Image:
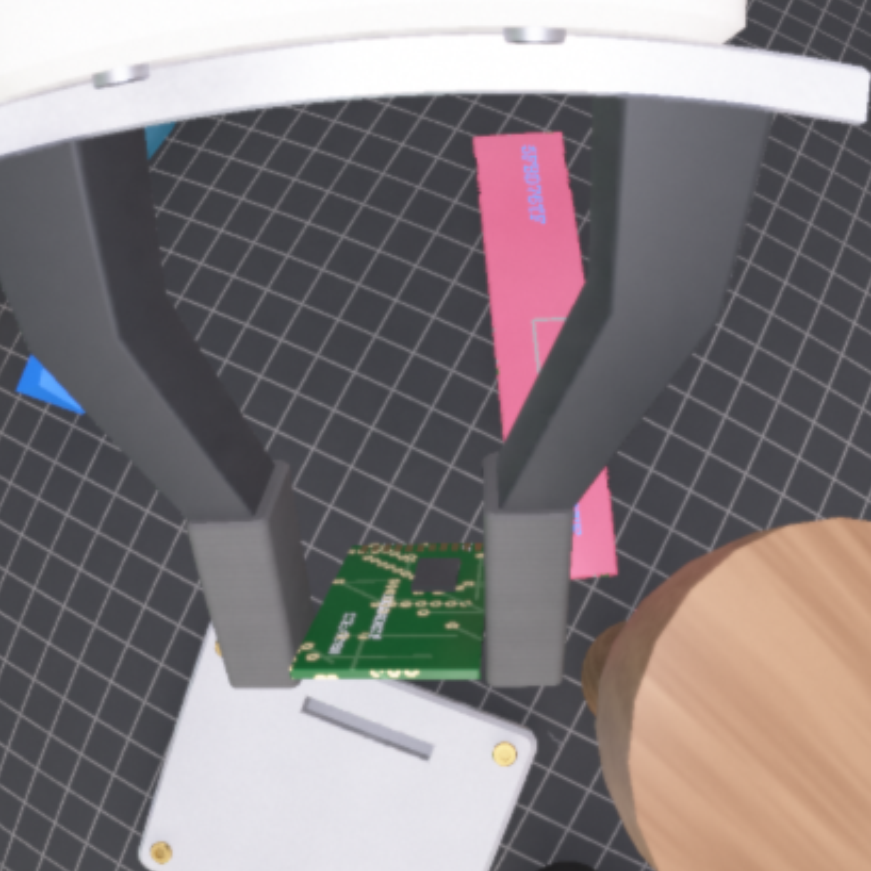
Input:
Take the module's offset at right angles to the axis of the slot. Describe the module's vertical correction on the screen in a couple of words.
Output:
Move it down
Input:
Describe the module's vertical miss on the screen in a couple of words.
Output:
Too far up
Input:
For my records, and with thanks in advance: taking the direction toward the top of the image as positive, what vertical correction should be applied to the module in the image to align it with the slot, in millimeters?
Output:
-33.3 mm
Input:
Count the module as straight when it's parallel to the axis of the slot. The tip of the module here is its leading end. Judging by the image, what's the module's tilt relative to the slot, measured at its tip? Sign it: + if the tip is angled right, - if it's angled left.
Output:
2°
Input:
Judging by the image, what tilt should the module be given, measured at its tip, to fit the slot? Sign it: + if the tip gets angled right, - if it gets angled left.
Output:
-2°
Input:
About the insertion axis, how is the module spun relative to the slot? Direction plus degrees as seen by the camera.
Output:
CCW 21°
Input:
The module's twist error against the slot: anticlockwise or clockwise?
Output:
The twist error is anticlockwise.
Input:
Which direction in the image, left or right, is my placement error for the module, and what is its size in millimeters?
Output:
Right, 11.2 mm
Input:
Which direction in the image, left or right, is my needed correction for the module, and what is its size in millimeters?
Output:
Left, 11.2 mm
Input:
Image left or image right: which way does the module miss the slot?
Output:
Image right
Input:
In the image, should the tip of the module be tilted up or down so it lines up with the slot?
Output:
down
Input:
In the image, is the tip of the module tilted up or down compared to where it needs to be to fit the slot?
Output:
up
